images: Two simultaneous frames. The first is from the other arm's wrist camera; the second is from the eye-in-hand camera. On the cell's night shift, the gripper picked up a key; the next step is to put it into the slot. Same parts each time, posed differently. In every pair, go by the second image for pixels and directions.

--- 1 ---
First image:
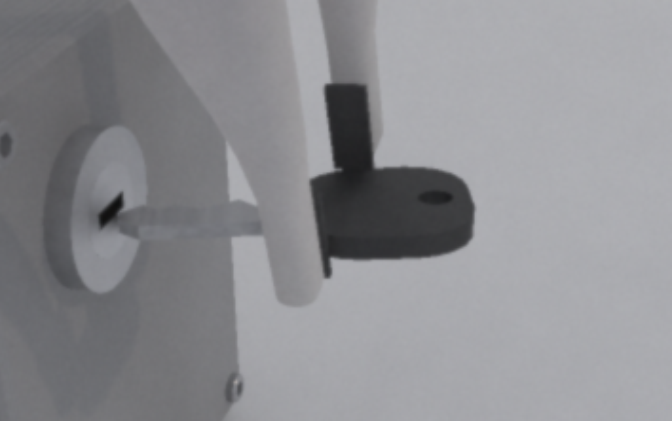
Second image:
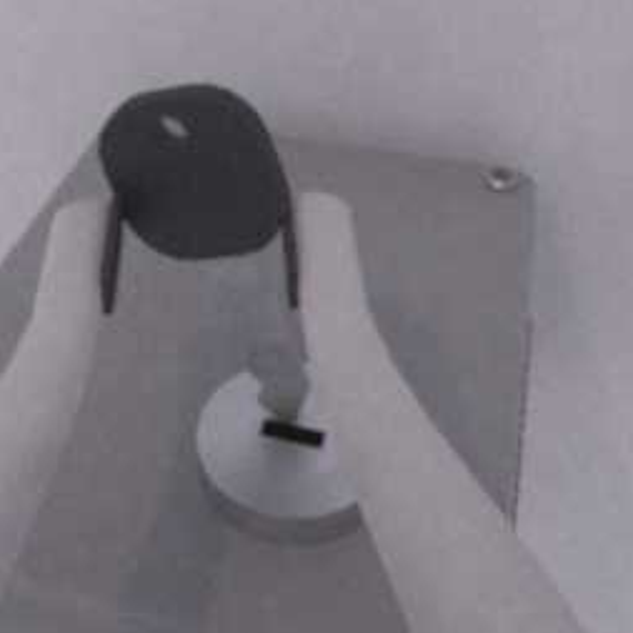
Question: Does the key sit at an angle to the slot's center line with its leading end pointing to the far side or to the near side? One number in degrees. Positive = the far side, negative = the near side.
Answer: -6

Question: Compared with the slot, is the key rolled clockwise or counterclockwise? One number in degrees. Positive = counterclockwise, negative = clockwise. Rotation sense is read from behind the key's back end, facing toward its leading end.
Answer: -1

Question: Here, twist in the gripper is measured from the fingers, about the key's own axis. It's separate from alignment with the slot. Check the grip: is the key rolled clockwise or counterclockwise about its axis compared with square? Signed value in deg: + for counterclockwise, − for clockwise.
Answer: -21

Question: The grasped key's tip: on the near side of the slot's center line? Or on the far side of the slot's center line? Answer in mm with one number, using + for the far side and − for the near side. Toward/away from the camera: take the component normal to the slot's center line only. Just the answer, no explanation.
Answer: 2.4

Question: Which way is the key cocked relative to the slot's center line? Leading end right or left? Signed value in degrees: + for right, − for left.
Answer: 18

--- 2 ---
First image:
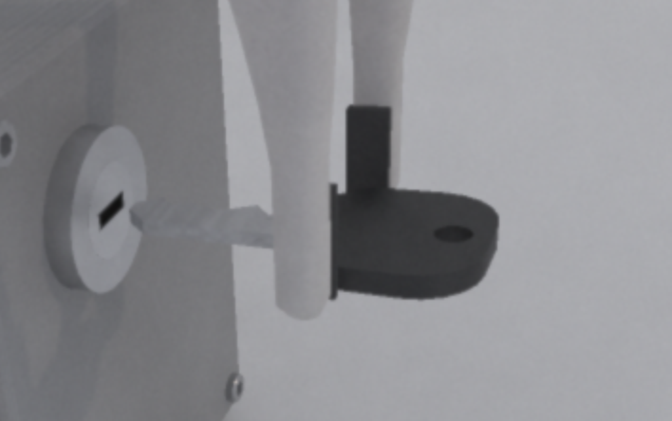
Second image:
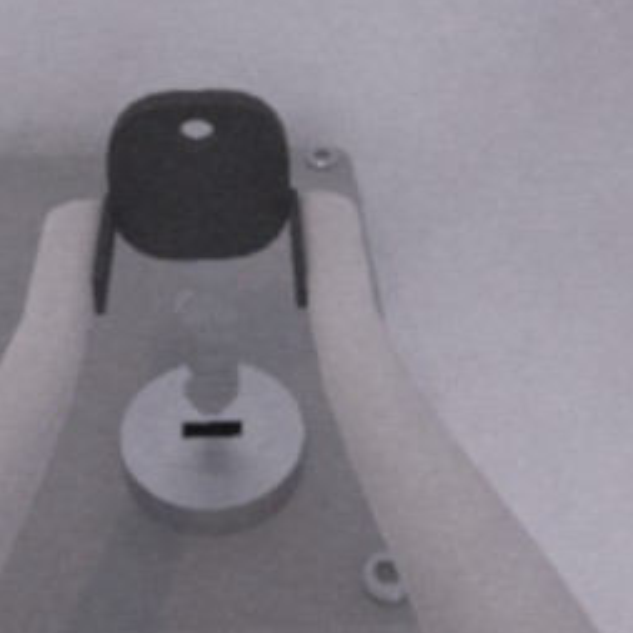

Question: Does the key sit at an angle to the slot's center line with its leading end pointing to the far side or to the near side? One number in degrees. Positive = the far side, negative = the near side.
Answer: 0

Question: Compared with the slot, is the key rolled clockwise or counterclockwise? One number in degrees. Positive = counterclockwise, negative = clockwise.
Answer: 0

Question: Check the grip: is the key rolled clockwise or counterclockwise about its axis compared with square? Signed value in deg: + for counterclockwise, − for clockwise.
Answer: 0

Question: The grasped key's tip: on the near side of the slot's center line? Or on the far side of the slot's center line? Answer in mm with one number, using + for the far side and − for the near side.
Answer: 0.0

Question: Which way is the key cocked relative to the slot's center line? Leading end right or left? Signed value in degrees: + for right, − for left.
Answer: 0

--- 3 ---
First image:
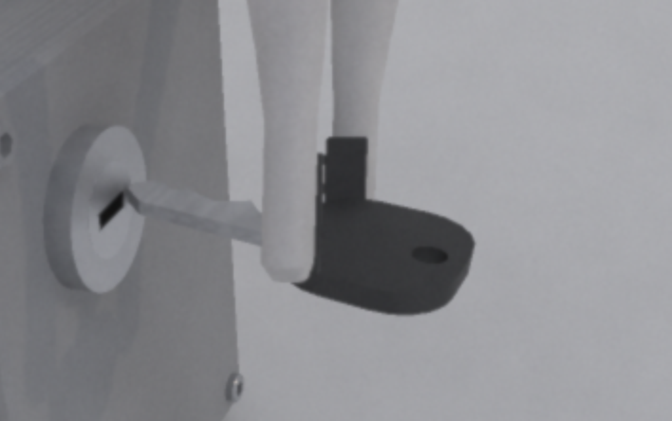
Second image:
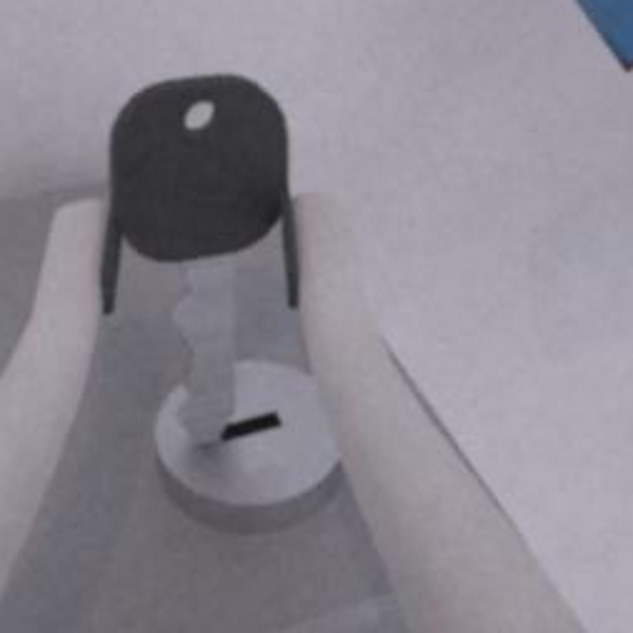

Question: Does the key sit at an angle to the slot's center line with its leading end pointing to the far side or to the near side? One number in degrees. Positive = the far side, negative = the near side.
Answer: -8

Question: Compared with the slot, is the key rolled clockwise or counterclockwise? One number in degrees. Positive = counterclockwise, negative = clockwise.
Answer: -1

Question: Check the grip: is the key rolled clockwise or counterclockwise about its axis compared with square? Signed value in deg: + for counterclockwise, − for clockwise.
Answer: 18

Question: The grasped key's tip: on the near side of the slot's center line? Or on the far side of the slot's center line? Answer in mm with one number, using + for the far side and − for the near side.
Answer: -1.7

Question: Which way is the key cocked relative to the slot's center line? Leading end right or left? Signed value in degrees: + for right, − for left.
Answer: -1
